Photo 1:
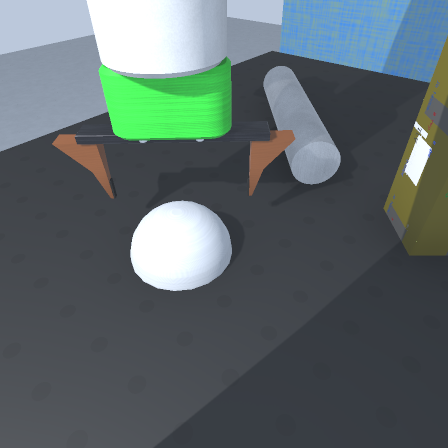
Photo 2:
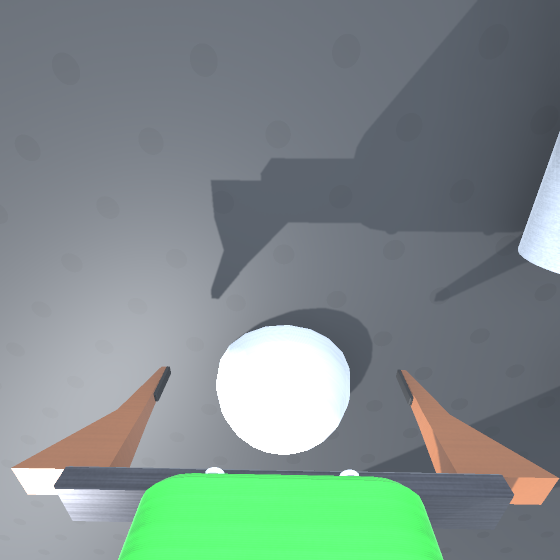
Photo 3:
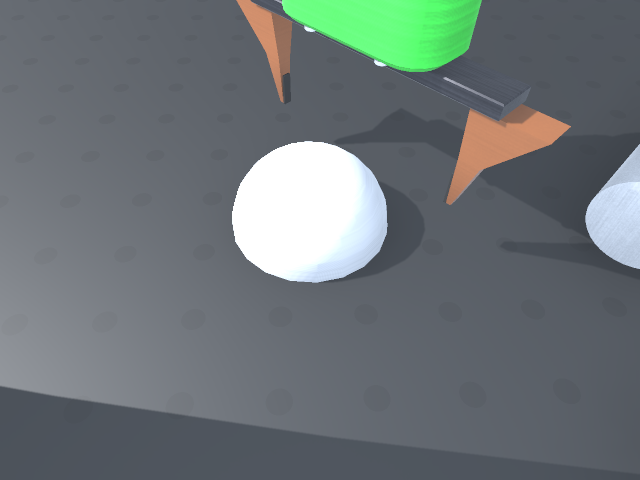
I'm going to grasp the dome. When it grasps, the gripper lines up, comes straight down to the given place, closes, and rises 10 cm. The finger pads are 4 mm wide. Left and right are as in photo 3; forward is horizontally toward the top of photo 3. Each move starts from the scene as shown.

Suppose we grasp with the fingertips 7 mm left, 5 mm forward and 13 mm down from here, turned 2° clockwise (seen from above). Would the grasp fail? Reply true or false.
true

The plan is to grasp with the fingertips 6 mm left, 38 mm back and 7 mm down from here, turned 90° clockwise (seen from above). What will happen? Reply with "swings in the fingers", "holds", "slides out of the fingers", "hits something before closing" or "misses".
slides out of the fingers

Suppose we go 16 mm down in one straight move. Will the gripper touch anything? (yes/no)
no

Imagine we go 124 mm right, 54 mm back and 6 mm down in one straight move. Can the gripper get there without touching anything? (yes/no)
yes

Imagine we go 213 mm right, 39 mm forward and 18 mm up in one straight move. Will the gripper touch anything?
Yes

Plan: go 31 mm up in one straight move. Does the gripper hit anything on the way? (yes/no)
no
